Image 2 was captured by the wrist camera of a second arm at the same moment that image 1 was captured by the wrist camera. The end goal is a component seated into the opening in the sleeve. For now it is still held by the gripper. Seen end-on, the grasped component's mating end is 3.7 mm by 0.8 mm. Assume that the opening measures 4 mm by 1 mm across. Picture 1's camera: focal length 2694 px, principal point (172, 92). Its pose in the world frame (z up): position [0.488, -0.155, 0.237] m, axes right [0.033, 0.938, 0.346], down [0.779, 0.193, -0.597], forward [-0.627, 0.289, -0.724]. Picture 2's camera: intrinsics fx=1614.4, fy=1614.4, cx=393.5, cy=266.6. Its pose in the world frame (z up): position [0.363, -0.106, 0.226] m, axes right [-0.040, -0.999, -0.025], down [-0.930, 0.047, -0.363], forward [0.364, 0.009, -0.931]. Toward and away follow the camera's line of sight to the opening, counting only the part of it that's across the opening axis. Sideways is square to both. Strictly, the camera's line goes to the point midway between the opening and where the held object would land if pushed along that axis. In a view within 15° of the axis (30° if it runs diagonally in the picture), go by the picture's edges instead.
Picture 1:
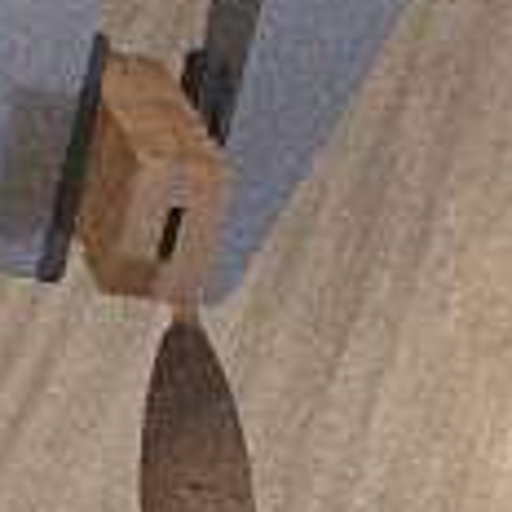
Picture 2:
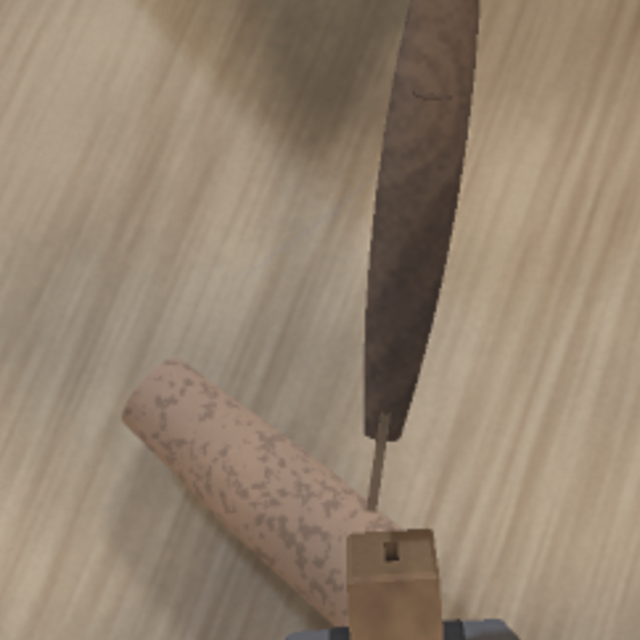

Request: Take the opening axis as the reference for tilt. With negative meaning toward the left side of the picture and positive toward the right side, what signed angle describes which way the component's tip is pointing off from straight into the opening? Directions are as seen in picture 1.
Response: +9°
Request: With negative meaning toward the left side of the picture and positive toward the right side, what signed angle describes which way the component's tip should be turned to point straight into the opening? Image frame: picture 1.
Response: -9°
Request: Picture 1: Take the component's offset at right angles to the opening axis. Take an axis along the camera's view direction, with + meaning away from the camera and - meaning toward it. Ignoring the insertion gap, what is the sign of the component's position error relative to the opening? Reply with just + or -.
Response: +
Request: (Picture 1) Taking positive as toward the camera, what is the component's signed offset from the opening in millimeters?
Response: -3.7 mm
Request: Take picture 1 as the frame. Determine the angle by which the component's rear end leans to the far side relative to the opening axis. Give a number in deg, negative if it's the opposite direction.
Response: -7
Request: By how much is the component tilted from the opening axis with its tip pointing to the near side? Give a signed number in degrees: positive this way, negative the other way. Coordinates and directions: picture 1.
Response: -7
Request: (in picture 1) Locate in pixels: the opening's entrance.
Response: (169, 235)
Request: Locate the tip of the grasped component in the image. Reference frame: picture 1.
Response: (181, 307)
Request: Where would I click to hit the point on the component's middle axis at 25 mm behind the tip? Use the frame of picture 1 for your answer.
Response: (195, 484)
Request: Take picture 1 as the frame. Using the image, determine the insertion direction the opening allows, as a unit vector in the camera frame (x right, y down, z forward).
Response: [-0.22, -0.34, 0.91]
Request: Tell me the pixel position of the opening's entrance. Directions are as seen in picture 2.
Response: (391, 551)
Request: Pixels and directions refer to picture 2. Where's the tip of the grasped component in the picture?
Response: (372, 504)
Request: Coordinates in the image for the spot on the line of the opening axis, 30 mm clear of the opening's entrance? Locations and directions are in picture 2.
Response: (366, 150)
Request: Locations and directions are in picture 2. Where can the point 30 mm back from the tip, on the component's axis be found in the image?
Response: (428, 115)
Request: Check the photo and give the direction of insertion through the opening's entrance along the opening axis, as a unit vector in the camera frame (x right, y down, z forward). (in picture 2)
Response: [0.06, 0.98, 0.19]
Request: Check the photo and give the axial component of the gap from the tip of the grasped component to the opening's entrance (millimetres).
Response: 2.4 mm
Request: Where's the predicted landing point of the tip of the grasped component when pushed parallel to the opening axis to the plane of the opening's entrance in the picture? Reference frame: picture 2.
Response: (373, 534)
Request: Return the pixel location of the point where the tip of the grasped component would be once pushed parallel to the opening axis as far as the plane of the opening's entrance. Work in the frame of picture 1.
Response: (172, 292)
